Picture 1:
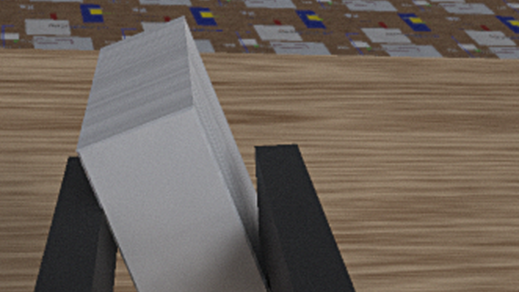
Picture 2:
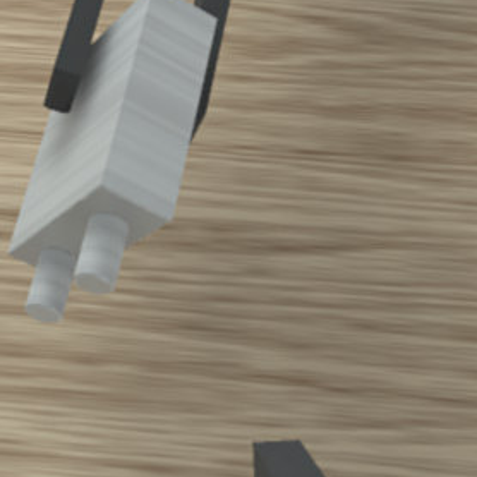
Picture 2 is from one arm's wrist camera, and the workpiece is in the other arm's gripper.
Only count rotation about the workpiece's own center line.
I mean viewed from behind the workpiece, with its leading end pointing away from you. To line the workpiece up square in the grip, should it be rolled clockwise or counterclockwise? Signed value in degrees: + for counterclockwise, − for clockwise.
-18
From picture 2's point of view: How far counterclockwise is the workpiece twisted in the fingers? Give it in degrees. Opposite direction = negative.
-18
